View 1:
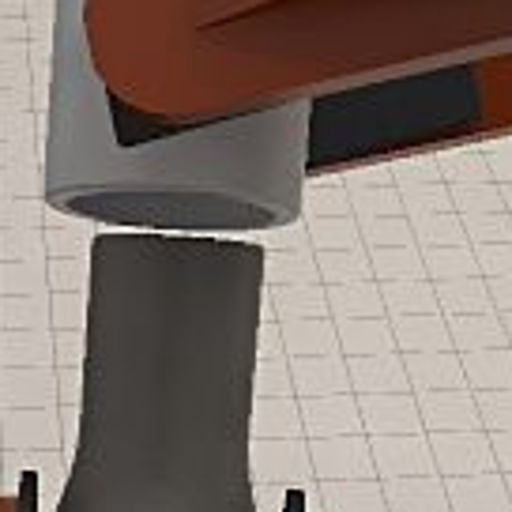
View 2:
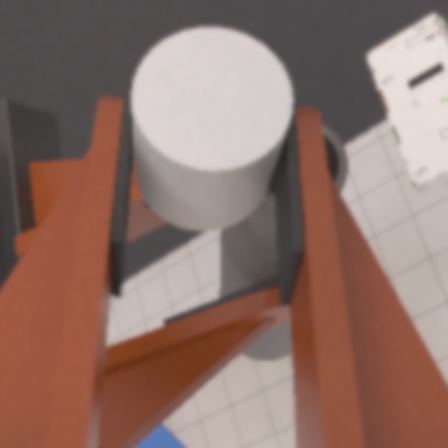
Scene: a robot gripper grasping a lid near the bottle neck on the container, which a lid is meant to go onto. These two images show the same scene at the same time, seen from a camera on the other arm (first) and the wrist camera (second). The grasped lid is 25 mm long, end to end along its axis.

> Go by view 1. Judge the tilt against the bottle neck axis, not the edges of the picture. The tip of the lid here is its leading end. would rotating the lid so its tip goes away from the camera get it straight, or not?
yes
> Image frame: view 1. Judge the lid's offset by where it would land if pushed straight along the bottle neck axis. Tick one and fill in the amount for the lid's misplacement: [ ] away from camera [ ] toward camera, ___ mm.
Toward camera, 15.5 mm
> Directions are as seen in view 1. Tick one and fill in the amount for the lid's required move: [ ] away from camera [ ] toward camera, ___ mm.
Away from camera, 15.5 mm
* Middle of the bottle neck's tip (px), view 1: (178, 241)
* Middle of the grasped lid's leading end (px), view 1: (171, 211)
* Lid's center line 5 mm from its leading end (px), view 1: (175, 151)
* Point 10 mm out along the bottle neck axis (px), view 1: (186, 133)
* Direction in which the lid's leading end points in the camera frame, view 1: [-0.07, 0.99, 0.09]
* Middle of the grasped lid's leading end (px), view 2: (202, 166)
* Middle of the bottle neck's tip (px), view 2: (297, 162)
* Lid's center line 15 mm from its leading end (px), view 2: (208, 126)
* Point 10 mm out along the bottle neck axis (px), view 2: (302, 137)
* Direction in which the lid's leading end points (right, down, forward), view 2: [-0.03, 0.41, 0.91]
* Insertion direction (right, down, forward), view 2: [0.04, 0.40, 0.92]
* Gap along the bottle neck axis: 1.4 mm
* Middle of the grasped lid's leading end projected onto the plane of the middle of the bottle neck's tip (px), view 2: (202, 170)
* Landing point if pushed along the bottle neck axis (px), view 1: (169, 228)
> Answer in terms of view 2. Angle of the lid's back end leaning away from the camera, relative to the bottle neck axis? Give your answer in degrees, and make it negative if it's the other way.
1.1
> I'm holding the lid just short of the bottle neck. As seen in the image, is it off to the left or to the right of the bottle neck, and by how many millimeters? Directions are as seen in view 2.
To the left, 15.3 mm
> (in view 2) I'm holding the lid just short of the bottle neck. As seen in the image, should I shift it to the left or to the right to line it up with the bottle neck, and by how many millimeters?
To the right, 15.3 mm
